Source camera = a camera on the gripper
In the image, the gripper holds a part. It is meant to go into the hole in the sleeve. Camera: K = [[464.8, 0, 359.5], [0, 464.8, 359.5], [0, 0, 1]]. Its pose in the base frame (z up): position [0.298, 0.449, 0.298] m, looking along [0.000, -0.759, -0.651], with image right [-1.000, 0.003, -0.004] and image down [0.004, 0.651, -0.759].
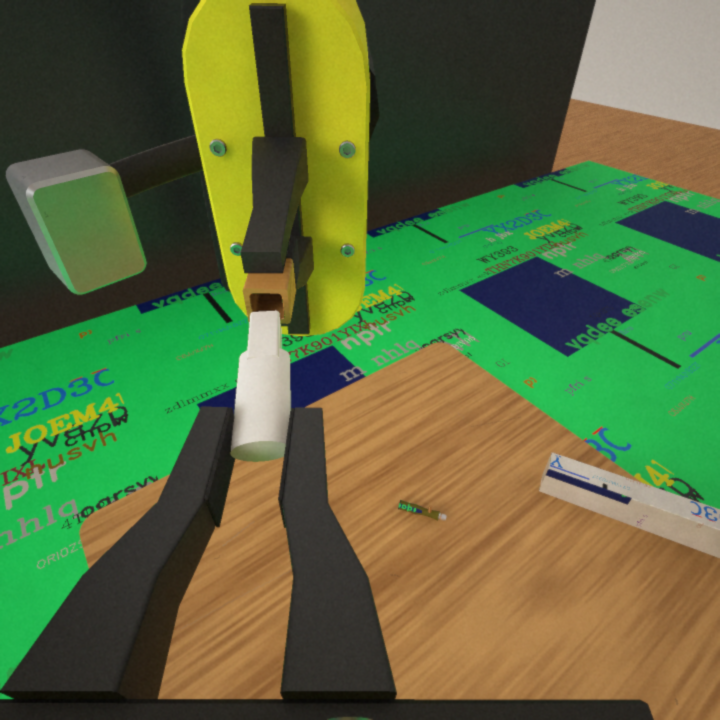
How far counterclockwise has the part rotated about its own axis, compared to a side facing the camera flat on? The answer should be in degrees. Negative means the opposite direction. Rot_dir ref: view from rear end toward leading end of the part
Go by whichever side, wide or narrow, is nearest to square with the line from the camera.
9
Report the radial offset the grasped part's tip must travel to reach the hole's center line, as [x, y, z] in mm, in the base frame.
[0.0, 0.1, 1.8]
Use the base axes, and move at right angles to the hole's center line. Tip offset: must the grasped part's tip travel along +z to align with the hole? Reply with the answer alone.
yes
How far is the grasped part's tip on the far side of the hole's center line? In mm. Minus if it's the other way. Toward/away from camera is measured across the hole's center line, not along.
2
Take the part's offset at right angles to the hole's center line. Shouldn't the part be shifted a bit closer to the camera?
Yes
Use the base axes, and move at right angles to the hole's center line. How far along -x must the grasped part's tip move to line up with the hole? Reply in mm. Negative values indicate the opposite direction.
0
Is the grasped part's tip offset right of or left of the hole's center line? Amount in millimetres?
right, 1 mm
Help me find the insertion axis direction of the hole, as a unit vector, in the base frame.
[0.00, -1.00, 0.05]
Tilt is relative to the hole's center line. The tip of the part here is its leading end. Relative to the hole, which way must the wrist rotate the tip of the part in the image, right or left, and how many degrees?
Right, 6 degrees
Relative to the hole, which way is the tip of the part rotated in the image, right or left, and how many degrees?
Left, 6 degrees
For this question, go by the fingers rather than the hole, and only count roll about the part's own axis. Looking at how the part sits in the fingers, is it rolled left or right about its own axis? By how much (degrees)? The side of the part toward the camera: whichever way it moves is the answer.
0 degrees
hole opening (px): (267, 306)
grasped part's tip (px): (266, 321)
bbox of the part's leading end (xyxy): [250, 309, 281, 333]
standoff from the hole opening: 4 mm
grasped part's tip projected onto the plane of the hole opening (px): (268, 312)
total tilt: 7 degrees
